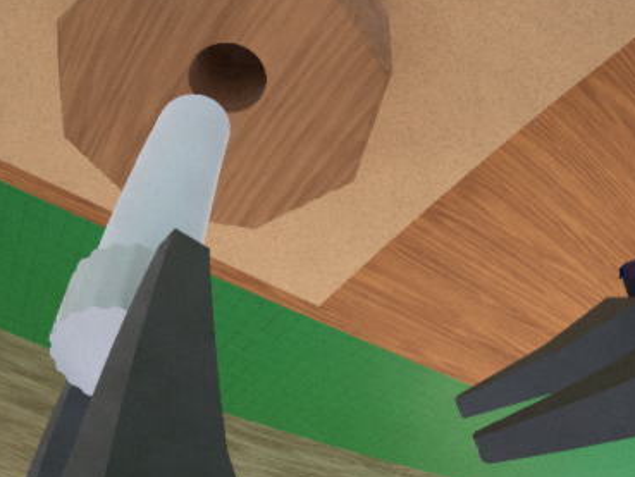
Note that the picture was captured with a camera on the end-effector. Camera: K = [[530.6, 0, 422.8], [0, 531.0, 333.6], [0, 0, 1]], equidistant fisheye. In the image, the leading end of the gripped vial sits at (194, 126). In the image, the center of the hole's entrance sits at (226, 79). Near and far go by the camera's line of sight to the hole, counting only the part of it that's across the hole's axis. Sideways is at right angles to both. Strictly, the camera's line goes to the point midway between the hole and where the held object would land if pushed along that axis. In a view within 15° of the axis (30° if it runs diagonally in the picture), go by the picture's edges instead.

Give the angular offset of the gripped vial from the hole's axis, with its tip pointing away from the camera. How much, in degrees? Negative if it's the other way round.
+7
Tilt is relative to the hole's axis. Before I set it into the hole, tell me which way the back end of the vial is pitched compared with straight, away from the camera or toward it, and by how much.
Toward the camera by 7°
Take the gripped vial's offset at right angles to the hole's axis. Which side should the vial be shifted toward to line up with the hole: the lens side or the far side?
the lens side
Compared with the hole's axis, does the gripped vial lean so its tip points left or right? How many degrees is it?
2 degrees left
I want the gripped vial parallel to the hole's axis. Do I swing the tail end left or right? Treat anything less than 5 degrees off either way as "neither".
neither
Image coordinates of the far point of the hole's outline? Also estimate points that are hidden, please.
(211, 109)
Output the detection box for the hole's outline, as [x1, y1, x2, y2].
[188, 42, 266, 113]
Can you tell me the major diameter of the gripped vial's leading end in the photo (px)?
65
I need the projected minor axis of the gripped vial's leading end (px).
59
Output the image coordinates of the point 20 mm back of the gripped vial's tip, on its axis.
(177, 172)
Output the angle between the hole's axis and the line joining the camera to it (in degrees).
29
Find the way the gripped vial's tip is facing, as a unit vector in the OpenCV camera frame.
[-0.17, -0.75, 0.64]
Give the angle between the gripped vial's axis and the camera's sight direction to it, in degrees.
28
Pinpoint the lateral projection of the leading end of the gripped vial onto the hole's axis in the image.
(210, 113)
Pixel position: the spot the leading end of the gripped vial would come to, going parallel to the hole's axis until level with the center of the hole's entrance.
(211, 90)
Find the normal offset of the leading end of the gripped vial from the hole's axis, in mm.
5.1
